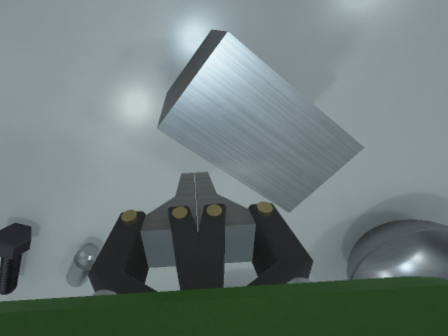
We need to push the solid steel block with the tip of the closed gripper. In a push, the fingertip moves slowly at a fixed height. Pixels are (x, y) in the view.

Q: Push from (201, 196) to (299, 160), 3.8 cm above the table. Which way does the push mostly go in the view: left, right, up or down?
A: right

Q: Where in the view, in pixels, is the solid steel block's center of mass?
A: (247, 115)

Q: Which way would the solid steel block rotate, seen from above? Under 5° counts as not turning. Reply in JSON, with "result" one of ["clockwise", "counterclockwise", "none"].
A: {"result": "counterclockwise"}
